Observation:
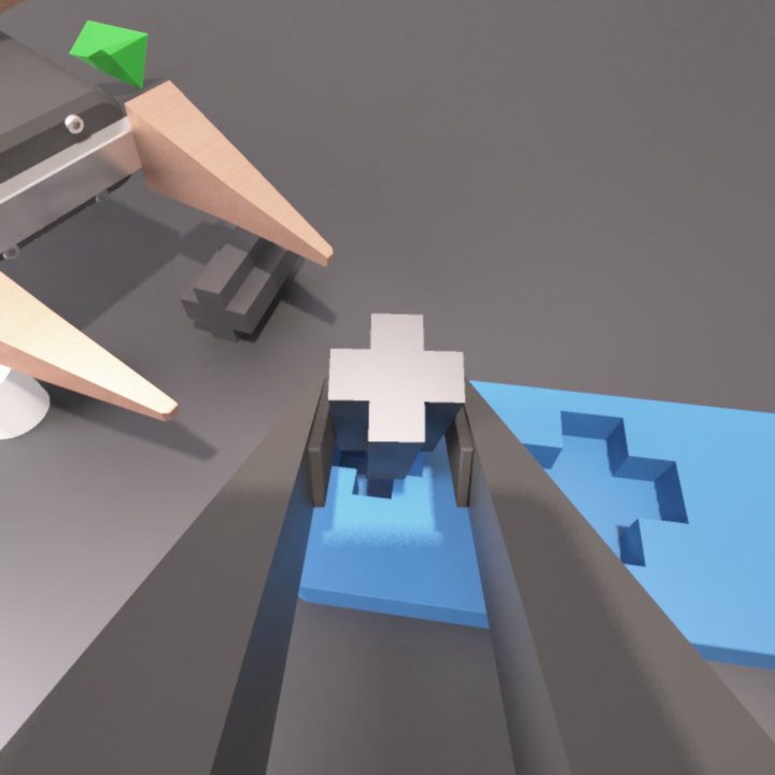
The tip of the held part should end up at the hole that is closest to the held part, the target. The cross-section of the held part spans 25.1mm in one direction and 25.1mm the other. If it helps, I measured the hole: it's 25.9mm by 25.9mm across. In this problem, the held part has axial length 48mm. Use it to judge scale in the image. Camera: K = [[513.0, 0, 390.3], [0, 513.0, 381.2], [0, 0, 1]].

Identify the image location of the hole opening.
(378, 454)
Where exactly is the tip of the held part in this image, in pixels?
(386, 432)
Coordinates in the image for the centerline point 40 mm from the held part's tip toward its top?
(394, 387)
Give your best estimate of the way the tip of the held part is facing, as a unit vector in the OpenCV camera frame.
[-0.05, 0.32, 0.95]
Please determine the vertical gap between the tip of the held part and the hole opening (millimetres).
8.0 mm
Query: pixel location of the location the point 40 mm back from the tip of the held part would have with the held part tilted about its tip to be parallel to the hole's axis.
(385, 336)
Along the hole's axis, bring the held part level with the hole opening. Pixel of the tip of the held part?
(386, 446)
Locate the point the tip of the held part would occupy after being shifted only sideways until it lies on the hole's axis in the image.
(378, 440)
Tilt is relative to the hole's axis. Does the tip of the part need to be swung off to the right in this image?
Yes.
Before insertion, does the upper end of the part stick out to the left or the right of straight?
right
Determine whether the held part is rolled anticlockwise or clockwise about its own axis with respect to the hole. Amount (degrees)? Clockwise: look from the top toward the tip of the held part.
anticlockwise, 8°
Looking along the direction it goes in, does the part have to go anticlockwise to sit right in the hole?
No
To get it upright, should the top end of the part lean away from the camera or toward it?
away
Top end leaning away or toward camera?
toward
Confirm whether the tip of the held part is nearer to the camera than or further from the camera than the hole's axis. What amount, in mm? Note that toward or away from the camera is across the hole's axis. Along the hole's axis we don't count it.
further, 2.3 mm
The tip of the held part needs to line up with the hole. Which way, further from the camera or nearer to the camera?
nearer
